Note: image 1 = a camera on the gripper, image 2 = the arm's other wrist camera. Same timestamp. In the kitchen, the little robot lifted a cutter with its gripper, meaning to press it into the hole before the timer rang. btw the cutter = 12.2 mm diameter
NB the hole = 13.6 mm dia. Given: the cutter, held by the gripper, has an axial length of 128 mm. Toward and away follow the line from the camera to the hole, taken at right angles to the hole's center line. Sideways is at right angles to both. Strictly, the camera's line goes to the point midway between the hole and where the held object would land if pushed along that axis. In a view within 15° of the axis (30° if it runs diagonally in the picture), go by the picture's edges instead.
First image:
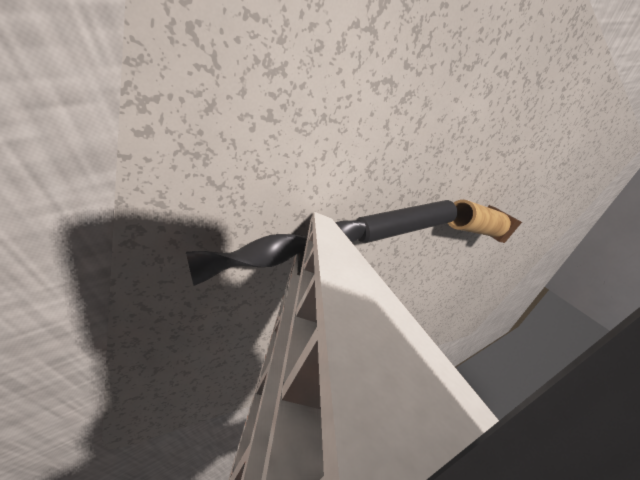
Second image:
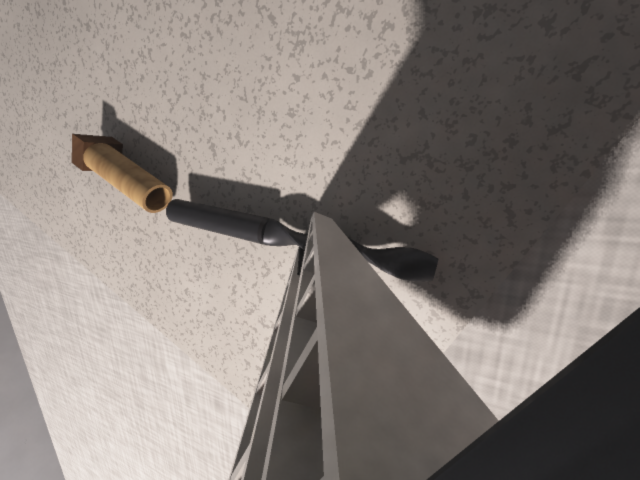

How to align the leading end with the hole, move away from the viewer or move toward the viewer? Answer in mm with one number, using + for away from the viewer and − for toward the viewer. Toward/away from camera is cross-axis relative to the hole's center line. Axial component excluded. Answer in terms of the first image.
-0.6
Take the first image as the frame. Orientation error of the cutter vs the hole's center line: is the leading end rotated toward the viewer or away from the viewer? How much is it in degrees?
Toward, 6.7 degrees
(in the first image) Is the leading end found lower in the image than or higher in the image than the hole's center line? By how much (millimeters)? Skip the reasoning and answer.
Higher, 0.2 mm
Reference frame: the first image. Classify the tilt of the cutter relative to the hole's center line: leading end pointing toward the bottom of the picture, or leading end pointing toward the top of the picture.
Up
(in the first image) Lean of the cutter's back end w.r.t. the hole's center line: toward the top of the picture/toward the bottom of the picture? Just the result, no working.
Down
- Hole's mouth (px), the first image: x=460, y=214
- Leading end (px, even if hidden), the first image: x=448, y=211
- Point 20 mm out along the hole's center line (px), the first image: x=441, y=209
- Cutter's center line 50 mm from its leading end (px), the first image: x=373, y=228
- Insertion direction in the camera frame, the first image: [0.79, 0.08, 0.61]
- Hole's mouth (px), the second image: x=158, y=199
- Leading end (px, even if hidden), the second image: x=174, y=210
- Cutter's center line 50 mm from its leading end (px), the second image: x=254, y=228
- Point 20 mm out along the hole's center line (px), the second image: x=184, y=218
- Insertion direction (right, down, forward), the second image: [-0.82, -0.52, 0.25]
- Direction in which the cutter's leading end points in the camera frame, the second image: [-0.91, -0.20, 0.36]
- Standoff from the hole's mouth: 12.0 mm
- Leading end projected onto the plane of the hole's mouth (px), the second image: x=159, y=199
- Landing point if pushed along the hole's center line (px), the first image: x=459, y=214
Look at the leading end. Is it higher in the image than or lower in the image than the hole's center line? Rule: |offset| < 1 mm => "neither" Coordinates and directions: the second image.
neither
